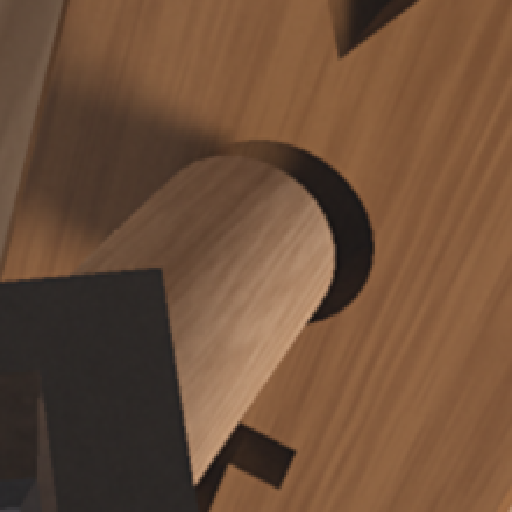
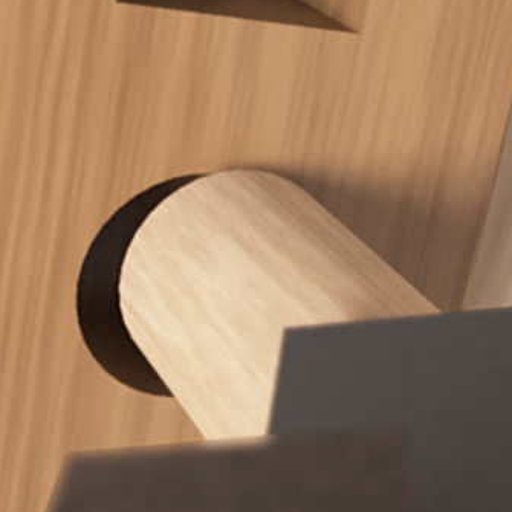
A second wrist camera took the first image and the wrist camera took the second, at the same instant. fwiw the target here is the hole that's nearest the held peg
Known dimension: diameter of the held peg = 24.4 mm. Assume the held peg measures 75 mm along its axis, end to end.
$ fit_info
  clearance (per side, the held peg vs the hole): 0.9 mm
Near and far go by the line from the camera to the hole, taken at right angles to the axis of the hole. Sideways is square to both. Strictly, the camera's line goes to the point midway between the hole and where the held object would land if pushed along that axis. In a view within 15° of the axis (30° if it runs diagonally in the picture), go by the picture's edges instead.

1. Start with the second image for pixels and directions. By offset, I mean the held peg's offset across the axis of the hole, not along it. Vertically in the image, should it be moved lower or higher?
Lower
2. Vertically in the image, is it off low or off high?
High
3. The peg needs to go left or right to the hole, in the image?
Left
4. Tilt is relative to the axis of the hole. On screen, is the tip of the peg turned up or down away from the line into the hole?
up
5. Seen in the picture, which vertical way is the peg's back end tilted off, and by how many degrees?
Down, 2°
